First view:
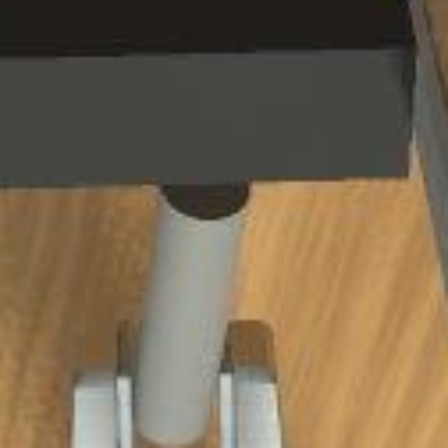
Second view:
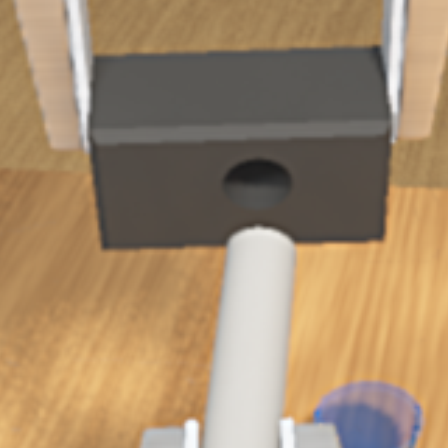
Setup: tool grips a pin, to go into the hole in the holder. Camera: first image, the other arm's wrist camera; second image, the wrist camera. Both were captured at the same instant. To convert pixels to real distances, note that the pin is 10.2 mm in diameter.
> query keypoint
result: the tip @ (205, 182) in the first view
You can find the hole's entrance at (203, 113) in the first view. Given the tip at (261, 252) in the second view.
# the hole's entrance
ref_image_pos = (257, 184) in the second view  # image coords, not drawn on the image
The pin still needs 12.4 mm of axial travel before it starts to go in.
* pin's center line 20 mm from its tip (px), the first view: (187, 298)
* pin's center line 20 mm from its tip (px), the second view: (250, 364)
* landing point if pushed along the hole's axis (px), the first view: (203, 100)
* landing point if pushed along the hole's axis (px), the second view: (258, 192)
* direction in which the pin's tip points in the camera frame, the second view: [0.11, -0.67, 0.73]
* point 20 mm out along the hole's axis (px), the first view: (205, 242)
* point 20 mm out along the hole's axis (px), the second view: (263, 283)
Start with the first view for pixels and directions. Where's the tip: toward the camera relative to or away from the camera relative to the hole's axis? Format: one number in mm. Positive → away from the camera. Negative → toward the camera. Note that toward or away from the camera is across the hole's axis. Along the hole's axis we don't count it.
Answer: 2
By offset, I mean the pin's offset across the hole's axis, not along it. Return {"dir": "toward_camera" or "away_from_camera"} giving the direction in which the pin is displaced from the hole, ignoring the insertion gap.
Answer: {"dir": "away_from_camera"}
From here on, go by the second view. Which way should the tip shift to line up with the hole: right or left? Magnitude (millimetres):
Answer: 0 mm
